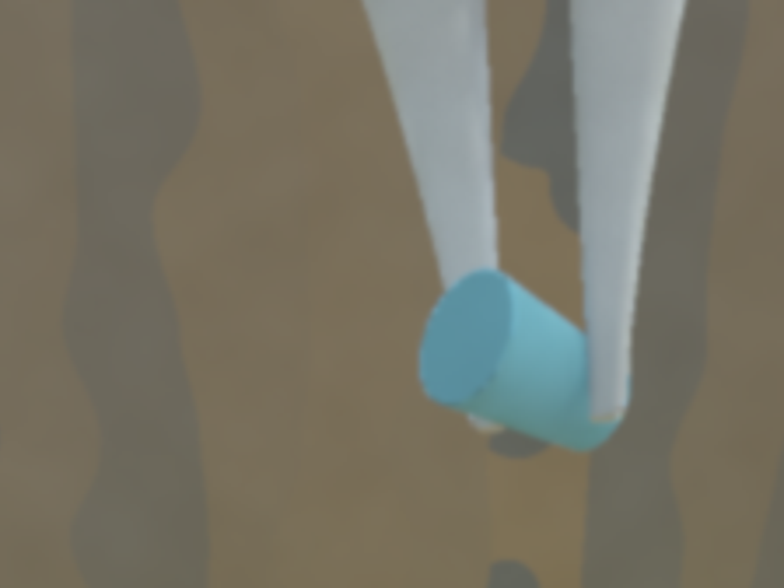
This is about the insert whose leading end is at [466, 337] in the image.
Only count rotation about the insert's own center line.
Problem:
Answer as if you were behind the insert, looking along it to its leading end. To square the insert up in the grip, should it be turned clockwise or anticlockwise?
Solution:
clockwise
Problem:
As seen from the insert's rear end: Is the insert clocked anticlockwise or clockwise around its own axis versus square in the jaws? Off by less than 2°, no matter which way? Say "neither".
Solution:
anticlockwise
